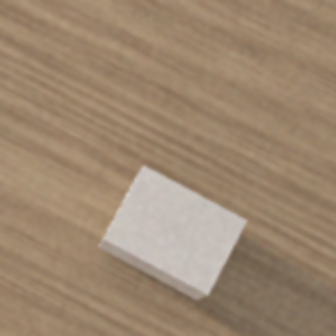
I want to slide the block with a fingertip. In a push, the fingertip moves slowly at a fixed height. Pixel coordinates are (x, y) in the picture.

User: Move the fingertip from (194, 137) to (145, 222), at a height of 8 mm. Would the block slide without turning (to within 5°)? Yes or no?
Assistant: No
